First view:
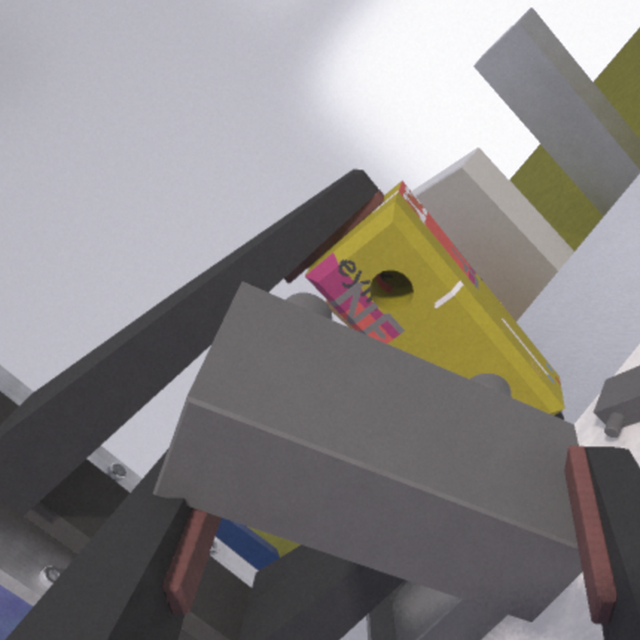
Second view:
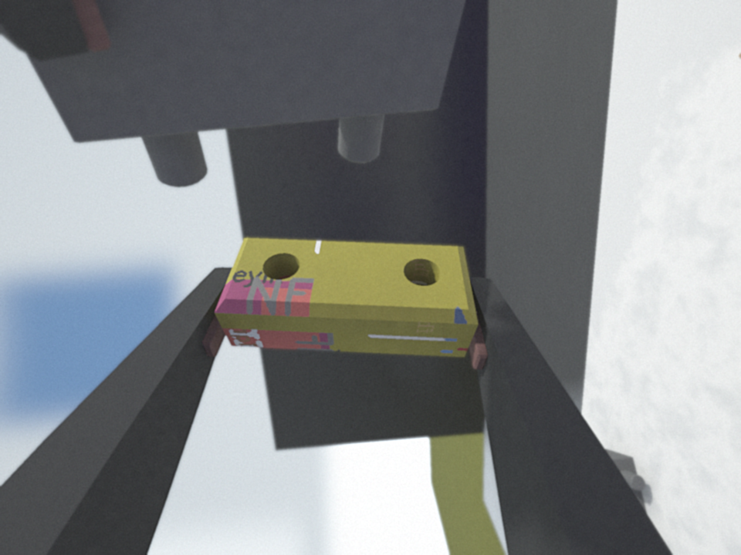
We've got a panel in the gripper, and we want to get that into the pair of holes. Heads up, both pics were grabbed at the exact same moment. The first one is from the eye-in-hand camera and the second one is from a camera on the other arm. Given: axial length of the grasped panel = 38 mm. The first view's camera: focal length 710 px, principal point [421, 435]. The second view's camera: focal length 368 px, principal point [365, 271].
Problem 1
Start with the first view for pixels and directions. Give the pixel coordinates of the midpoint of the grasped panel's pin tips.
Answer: [399, 353]
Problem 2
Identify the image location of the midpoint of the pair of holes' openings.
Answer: [443, 350]
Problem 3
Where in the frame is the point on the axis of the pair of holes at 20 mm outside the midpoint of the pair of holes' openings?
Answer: [438, 403]
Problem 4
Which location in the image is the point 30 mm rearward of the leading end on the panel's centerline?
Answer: [387, 479]
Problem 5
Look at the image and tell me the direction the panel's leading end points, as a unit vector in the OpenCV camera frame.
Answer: [0.03, -0.64, 0.77]
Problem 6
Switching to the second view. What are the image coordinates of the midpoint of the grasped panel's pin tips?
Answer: [277, 163]
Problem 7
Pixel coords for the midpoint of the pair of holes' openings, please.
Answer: [351, 268]
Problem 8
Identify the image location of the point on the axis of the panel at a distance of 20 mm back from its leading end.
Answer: [266, 43]
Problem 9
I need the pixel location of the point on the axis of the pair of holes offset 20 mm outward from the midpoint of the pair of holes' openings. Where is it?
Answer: [349, 197]
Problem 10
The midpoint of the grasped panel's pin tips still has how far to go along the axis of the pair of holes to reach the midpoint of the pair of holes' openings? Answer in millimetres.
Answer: 25.0 mm
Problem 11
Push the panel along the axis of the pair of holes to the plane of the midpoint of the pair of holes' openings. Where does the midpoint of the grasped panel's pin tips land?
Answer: [294, 256]
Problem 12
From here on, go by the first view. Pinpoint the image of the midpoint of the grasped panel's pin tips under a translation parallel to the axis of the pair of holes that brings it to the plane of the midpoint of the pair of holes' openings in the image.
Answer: [412, 291]
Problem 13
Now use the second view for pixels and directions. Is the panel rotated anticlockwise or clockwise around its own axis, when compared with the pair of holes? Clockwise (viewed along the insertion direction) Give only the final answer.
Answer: anticlockwise
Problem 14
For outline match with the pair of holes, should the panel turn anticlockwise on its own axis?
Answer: no
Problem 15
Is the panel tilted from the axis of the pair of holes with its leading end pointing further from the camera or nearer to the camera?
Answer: further
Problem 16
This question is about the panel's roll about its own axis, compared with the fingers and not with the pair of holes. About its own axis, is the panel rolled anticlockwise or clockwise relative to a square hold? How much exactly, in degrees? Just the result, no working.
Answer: clockwise, 27 deg
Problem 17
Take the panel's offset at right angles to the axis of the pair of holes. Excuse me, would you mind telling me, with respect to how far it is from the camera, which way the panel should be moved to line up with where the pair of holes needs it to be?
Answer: Nearer the camera
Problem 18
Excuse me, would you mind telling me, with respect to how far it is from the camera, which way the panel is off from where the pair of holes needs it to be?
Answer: Too far from the camera
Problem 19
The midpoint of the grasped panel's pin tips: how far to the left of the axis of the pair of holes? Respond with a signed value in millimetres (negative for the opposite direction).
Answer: 12.7
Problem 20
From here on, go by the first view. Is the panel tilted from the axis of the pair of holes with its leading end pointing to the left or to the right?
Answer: left
